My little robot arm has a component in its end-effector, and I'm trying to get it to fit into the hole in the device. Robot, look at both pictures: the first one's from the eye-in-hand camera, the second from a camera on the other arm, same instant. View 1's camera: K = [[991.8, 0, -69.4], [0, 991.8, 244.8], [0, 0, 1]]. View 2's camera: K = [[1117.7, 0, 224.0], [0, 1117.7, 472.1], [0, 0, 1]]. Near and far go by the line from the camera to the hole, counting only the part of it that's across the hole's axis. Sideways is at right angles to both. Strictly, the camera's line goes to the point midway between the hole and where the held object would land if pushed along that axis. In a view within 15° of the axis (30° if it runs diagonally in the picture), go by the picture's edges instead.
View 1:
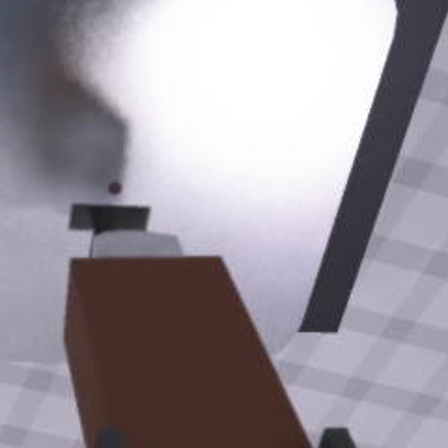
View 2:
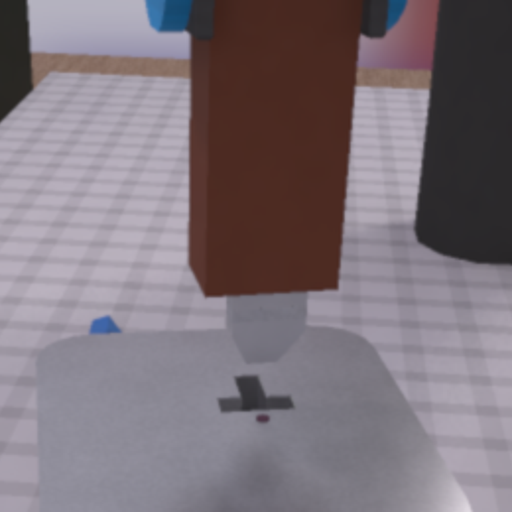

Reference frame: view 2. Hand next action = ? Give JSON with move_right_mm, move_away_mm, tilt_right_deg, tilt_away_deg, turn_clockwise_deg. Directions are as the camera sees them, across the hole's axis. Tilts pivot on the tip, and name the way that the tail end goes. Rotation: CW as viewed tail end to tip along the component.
{"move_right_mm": -0.5, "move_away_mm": 4.3, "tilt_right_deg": 0, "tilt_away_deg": 0, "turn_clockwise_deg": 3}
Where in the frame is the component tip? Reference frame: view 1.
(122, 245)
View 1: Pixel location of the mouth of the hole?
(105, 239)
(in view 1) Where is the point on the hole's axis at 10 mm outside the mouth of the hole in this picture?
(117, 277)
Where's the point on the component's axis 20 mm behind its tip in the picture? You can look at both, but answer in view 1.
(151, 333)
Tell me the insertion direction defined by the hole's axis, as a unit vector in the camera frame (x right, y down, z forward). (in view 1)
[-0.02, -0.54, 0.84]
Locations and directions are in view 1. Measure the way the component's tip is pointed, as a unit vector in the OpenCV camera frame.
[-0.02, -0.54, 0.84]
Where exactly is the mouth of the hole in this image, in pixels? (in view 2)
(252, 392)
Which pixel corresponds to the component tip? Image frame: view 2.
(257, 356)
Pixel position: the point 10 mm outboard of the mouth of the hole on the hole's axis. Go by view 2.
(255, 334)
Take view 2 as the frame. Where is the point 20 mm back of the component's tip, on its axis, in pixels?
(263, 227)
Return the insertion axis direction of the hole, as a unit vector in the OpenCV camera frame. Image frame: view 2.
[-0.03, 0.85, 0.53]
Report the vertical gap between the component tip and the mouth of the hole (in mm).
8.4
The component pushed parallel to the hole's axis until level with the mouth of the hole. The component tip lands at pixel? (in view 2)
(255, 405)
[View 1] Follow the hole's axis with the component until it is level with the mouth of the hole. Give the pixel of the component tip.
(112, 214)
